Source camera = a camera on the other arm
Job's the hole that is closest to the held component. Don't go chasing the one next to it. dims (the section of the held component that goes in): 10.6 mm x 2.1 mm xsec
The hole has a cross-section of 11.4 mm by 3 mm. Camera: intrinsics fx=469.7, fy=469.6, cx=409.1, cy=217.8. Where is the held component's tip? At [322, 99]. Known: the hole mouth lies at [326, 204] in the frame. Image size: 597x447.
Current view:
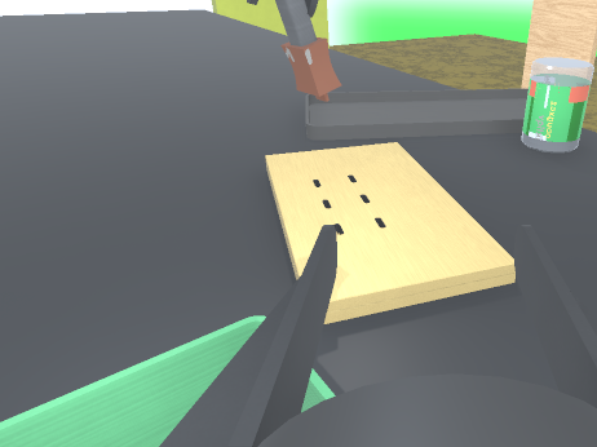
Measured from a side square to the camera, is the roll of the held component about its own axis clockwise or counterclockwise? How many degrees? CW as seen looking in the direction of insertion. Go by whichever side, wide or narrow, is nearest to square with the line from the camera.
Unclear from this view: probably between 7° counterclockwise and 36° counterclockwise. A closer look or another angle would help.
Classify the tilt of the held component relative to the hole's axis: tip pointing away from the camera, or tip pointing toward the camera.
Away
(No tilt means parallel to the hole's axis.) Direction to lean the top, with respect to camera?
Away from the camera.
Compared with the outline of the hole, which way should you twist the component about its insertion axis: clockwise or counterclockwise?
Twist it clockwise.
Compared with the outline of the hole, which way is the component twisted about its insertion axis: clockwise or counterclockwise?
It's twisted counterclockwise.
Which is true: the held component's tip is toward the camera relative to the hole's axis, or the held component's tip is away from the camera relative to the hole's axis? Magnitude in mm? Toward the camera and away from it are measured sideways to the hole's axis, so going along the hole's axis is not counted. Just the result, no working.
Toward, 6 mm
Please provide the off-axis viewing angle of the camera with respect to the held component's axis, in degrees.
70°
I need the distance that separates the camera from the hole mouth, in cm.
27.8 cm
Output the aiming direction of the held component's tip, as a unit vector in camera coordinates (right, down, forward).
[0.20, 0.78, 0.59]
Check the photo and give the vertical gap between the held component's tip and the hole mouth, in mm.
63 mm
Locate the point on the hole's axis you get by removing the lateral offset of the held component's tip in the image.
[319, 96]
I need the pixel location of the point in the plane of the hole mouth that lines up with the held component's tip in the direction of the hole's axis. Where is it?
[329, 208]
